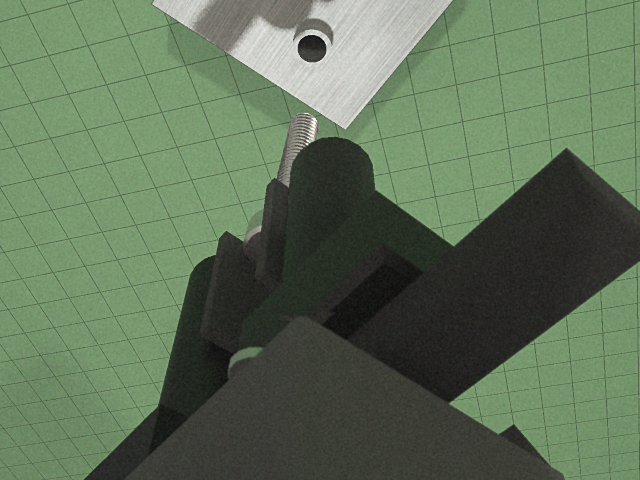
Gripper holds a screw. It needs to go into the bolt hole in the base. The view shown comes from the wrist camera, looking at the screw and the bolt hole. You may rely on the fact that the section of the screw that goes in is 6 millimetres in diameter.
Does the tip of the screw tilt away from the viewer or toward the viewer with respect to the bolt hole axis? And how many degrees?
5 degrees toward
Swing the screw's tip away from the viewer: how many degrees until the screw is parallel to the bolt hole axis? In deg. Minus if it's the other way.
5
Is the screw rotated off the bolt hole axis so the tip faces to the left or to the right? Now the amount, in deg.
3 degrees right
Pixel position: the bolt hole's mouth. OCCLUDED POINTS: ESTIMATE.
[312, 48]
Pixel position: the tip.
[304, 124]
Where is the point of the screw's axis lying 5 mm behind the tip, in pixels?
[301, 138]
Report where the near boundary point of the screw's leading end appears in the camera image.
[305, 112]
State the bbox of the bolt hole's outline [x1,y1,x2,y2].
[297, 34, 326, 62]
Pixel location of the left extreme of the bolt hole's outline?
[297, 47]
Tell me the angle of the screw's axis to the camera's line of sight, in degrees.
34
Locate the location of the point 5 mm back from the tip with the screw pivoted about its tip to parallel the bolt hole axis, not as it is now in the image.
[303, 136]
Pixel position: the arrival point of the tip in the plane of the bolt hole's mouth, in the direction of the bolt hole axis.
[312, 50]
